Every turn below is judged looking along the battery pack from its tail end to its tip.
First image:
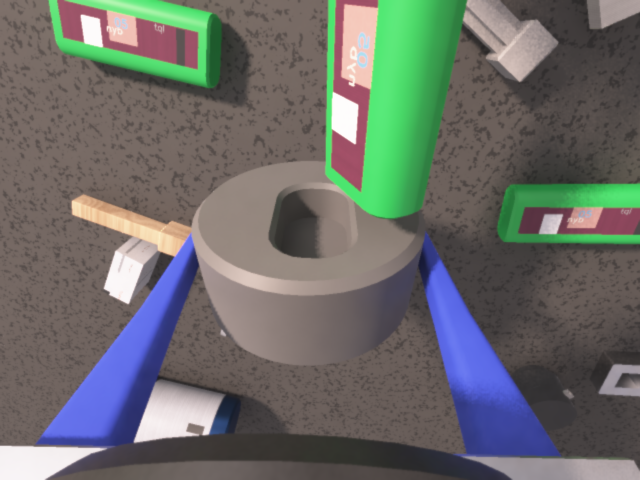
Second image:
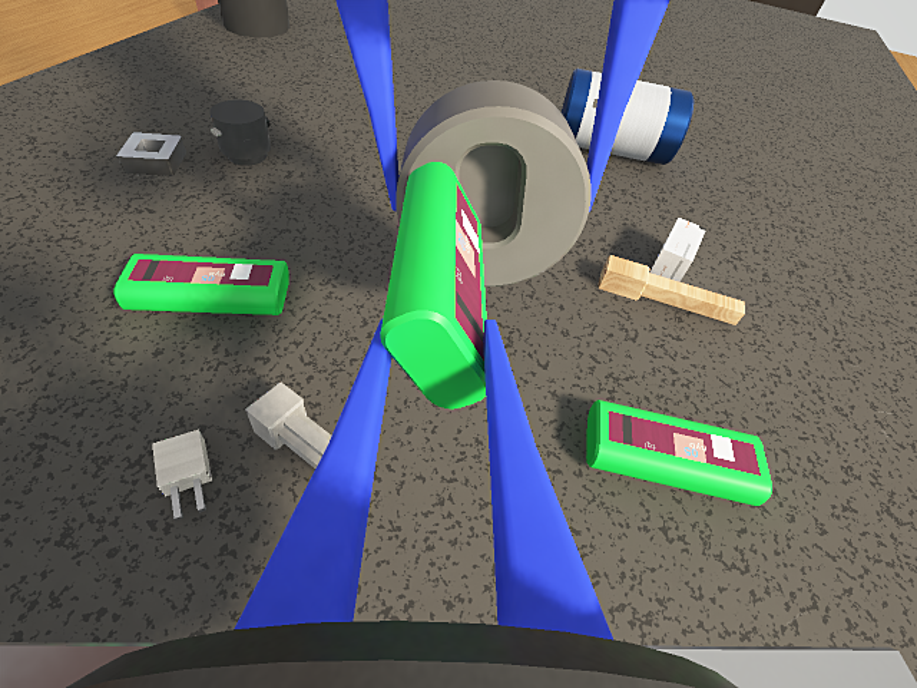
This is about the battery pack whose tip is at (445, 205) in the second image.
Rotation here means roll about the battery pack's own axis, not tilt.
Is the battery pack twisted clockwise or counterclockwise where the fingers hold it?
counterclockwise
